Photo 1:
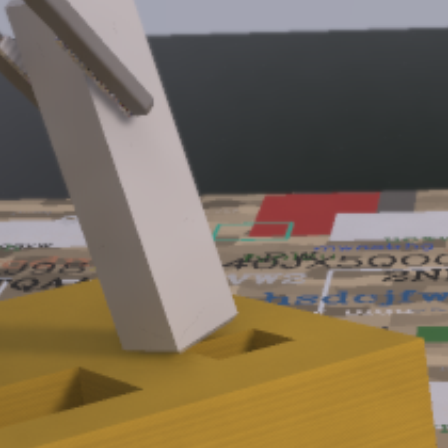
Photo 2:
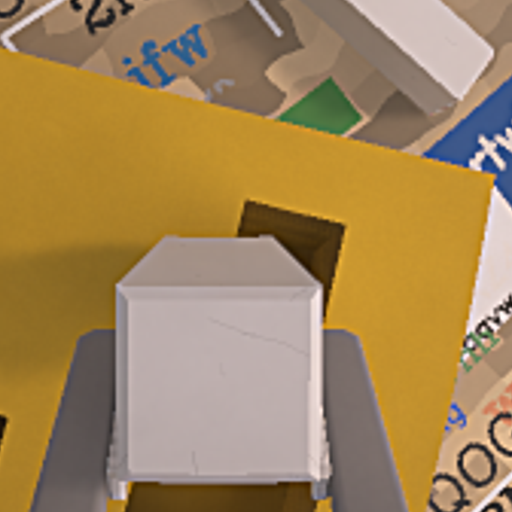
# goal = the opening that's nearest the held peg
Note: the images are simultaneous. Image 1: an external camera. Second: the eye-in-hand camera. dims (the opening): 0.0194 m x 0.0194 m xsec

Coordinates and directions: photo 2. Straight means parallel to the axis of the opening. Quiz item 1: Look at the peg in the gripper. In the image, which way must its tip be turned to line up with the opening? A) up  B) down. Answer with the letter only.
B
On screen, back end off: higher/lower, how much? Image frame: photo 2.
Lower, 11.4°
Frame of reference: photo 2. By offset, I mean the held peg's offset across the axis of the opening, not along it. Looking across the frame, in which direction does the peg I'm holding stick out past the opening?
To the left.
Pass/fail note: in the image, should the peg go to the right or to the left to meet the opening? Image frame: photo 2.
To the right
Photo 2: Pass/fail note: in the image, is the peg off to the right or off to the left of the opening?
Off to the left
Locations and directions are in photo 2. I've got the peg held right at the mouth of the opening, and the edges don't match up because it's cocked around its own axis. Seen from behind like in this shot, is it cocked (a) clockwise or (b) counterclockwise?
b
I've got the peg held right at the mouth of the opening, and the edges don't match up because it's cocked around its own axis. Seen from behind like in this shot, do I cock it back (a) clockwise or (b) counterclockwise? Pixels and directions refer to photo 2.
a
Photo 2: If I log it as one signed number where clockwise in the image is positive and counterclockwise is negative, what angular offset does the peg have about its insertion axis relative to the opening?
-14.6°
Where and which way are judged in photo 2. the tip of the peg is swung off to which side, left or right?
right
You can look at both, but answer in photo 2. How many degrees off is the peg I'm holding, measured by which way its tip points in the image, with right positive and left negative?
3.0°
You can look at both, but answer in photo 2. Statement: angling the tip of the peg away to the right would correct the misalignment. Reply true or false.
false
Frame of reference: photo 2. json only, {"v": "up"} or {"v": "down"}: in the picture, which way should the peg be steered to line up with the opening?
{"v": "up"}
